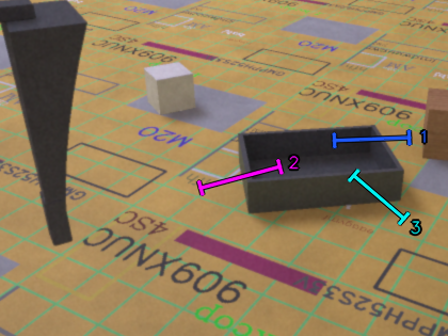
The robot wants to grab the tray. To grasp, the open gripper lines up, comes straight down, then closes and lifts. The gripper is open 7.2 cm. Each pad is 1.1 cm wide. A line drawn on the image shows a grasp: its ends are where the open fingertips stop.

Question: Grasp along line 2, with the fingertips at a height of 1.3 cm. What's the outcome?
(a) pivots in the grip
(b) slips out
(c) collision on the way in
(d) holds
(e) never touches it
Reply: d
